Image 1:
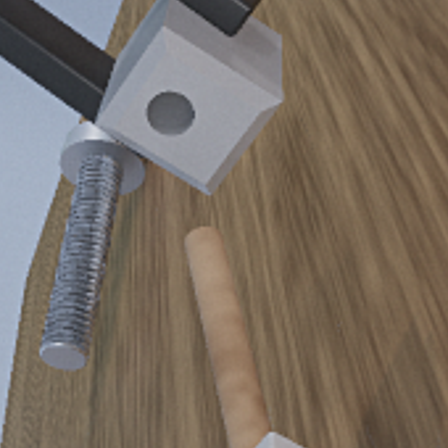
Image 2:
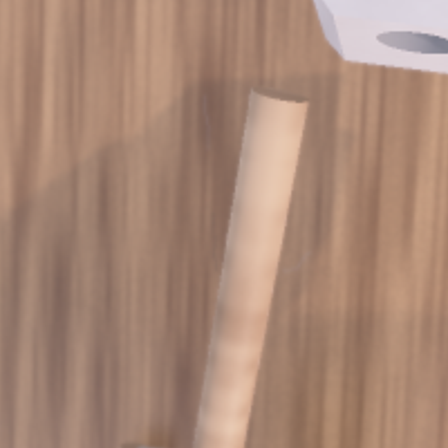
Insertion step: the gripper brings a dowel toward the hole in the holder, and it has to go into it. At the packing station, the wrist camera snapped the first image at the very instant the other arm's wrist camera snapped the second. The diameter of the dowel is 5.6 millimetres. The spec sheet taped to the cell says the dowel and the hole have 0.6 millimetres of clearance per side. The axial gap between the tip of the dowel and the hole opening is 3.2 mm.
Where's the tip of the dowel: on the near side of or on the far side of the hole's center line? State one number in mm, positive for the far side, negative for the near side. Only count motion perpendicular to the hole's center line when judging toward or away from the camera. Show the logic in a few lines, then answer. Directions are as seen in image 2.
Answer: Image 2: tip at (280, 94), hole at (417, 43)
Image 1: tip at (203, 240), hole at (170, 113)
Let g be the gap along the axis, d the offset away from image 2's camera, and s the offset to the right in image 2
s ≈ -11.4 mm
In image 2 it looks 6.4 mm out along the axis: 0.97 g + 0.23 d + 0.02 s = 6.4
In image 1 it looks 8.1 mm across the axis (right is positive): 0.89 d + 0.46 s = 8.1
Solving: g = 3.3 mm, d = 15.0 mm
So: 15.0
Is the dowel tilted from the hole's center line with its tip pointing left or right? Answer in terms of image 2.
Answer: Right
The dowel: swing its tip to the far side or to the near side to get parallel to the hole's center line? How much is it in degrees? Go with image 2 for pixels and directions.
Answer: Far side, 20°
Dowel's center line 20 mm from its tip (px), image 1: (229, 348)
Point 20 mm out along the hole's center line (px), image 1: (157, 180)
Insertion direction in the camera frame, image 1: [0.00, -0.46, 0.89]
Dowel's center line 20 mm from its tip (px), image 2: (247, 282)
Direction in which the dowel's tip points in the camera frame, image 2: [0.22, -0.90, -0.37]
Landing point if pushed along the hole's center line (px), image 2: (284, 61)
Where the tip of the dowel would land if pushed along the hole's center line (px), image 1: (204, 229)
